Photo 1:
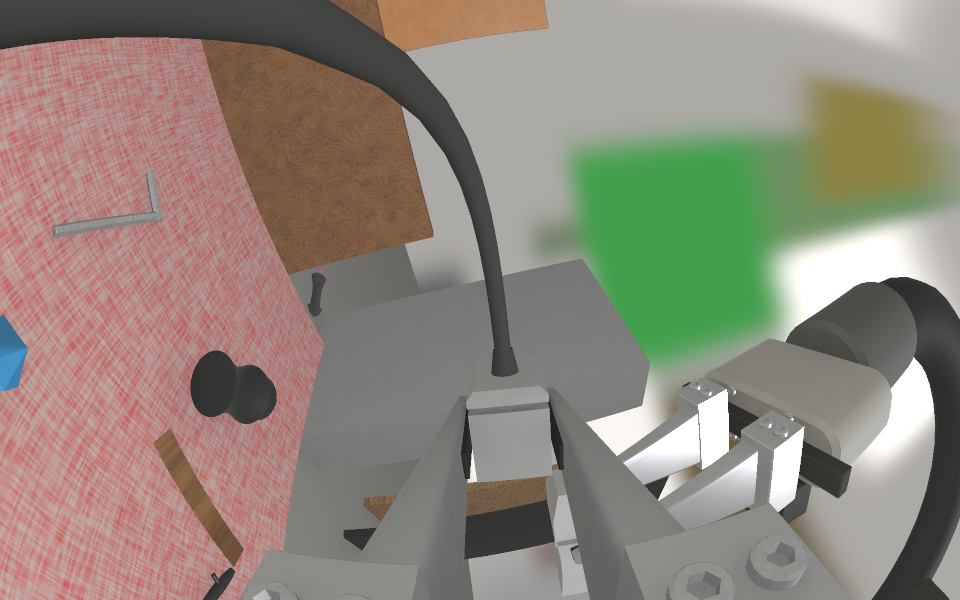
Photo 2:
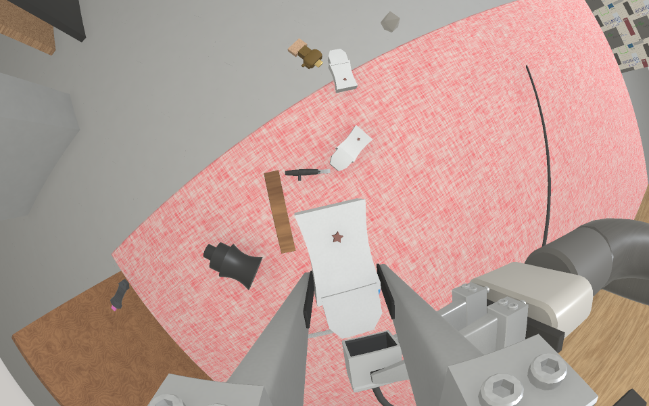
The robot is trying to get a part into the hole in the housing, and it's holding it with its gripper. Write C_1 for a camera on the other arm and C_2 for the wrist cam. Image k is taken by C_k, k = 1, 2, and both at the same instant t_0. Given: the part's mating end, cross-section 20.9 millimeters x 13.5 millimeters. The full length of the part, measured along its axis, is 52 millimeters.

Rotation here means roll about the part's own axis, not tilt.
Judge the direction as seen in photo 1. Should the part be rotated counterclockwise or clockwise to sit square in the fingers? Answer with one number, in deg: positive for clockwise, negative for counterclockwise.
-10
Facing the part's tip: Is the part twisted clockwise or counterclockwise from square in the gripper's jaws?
Clockwise
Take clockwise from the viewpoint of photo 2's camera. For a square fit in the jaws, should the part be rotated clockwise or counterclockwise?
Clockwise
